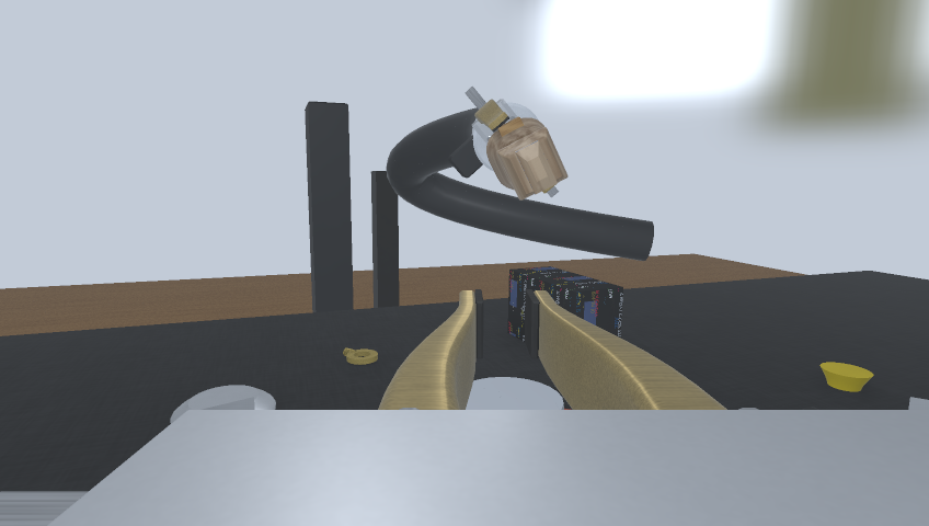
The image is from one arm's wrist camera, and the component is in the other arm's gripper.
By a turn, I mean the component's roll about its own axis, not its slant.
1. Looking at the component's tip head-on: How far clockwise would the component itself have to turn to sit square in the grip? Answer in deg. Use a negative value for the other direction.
-14.1
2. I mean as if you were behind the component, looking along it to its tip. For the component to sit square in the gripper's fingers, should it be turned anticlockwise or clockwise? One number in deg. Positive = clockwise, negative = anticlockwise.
14.1
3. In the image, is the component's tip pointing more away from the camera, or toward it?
toward
